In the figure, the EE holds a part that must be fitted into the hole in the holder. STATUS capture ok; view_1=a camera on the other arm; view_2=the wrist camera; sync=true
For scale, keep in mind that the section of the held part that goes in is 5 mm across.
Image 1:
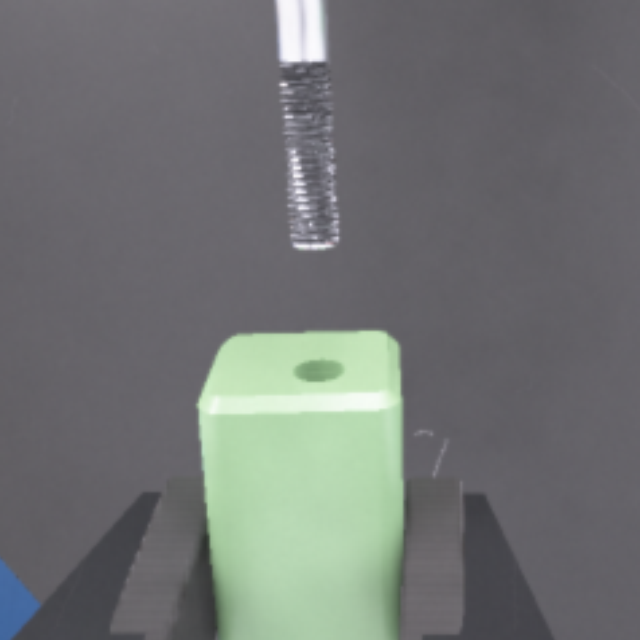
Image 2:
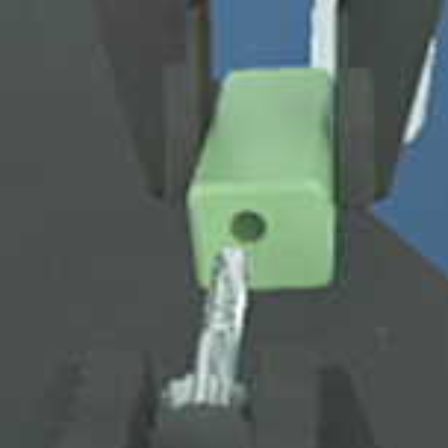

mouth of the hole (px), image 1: (319, 370)
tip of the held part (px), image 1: (315, 243)
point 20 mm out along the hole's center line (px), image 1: (311, 193)
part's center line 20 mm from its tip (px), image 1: (303, 41)
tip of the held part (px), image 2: (231, 261)
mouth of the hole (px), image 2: (247, 227)
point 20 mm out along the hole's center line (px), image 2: (234, 301)
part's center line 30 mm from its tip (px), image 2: (208, 411)
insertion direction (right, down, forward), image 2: [0.02, -0.37, 0.93]
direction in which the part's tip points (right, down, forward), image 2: [0.00, -0.40, 0.92]
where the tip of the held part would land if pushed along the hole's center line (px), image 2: (242, 206)
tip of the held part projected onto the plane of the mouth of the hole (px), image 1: (321, 384)

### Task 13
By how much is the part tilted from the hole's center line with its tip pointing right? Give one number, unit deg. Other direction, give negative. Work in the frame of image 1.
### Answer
+0.9

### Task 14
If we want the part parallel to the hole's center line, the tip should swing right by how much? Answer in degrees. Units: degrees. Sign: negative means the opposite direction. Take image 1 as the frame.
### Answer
-0.9

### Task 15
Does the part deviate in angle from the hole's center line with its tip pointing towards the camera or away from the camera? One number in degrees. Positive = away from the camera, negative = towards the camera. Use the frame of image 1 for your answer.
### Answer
-1.8

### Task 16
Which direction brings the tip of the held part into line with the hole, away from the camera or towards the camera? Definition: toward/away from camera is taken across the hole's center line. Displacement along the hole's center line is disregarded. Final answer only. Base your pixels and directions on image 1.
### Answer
away

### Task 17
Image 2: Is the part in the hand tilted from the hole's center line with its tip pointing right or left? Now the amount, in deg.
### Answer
left, 1.5 deg
